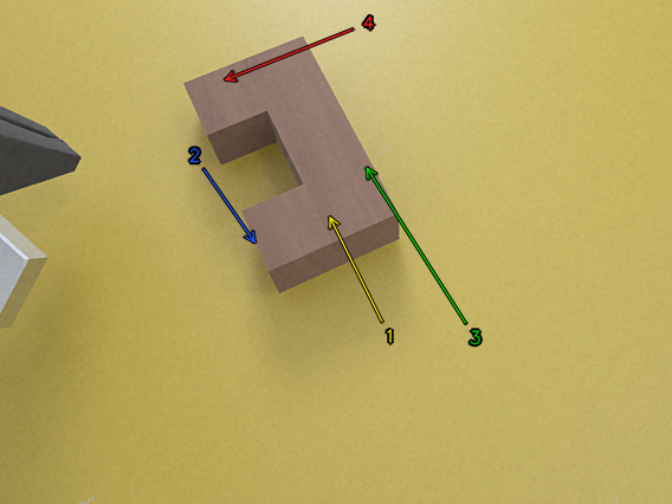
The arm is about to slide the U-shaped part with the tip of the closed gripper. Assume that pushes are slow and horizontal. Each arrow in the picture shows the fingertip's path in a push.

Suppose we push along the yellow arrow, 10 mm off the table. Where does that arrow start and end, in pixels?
From (382, 321) to (330, 217)

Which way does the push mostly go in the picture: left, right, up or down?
up

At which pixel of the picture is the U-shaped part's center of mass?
(299, 157)

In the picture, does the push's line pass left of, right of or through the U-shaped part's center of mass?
Through it

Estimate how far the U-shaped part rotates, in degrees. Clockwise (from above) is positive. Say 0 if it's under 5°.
0
